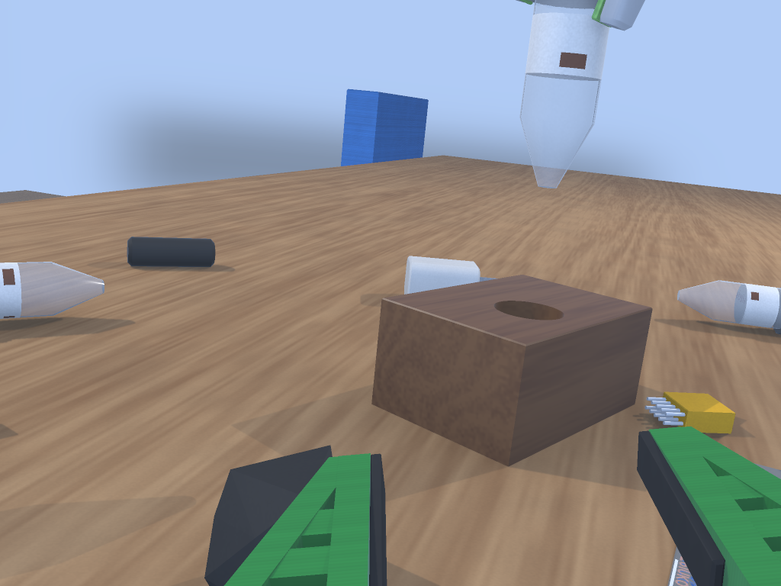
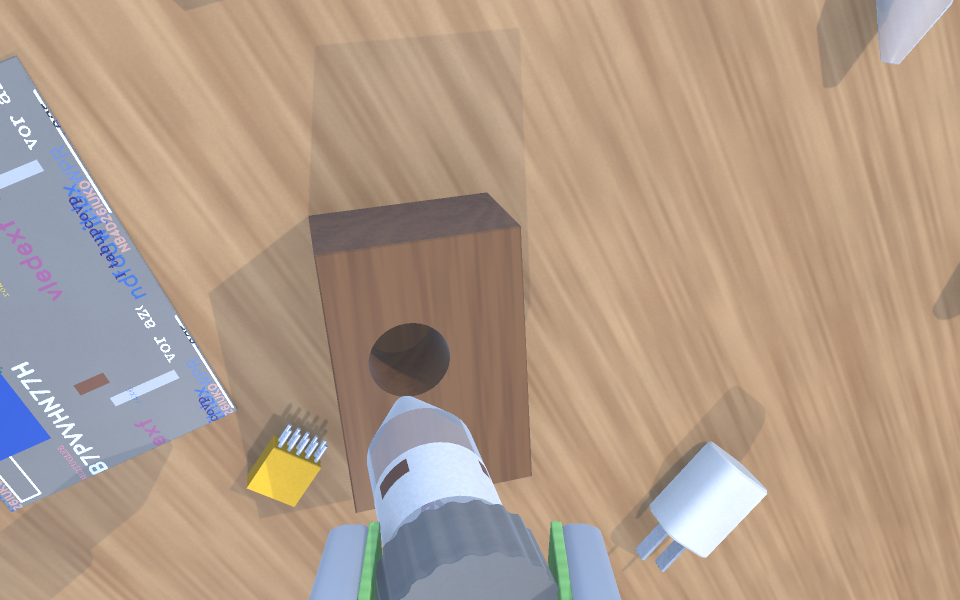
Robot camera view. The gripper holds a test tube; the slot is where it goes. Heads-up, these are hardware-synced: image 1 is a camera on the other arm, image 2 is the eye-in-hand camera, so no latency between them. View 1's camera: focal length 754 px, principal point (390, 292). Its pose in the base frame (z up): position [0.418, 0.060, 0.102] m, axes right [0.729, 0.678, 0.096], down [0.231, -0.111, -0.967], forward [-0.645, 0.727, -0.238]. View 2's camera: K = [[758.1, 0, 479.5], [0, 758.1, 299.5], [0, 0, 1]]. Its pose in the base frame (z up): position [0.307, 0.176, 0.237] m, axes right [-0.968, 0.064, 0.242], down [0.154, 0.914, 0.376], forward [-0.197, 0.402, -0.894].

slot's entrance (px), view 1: (528, 310)
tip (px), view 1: (547, 187)
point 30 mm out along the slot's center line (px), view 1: (541, 224)
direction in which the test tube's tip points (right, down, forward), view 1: [-0.09, 0.97, 0.24]
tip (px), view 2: (405, 406)
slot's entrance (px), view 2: (409, 360)
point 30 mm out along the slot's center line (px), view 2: (428, 412)
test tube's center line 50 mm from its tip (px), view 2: (450, 548)
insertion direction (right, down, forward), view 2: [-0.24, -0.38, 0.89]
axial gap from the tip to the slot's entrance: 43.5 mm
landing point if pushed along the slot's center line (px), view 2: (382, 330)
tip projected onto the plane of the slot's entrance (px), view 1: (527, 319)
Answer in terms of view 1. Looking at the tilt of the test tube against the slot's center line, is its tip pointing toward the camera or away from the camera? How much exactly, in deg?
0 degrees
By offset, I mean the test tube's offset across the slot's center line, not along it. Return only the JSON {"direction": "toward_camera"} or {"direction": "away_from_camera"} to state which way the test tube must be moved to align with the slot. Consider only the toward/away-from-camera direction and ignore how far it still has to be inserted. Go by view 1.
{"direction": "away_from_camera"}
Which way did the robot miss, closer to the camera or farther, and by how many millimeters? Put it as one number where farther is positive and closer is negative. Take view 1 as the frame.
-13.1 mm
